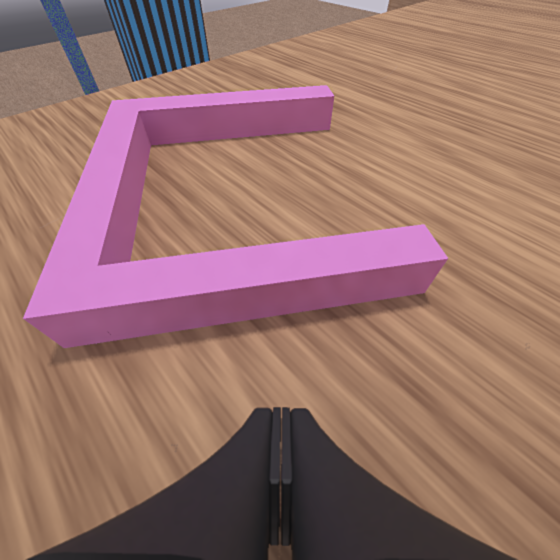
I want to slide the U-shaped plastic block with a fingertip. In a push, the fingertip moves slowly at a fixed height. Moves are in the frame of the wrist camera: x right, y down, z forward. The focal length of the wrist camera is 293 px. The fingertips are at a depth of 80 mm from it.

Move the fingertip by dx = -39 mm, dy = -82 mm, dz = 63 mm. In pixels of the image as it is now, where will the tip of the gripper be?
[201, 197]

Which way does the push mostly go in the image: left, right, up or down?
up

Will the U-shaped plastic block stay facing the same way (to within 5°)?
Yes.

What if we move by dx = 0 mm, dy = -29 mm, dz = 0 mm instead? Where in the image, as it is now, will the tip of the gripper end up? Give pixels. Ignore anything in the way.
[281, 324]

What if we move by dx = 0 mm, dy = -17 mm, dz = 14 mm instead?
[281, 356]
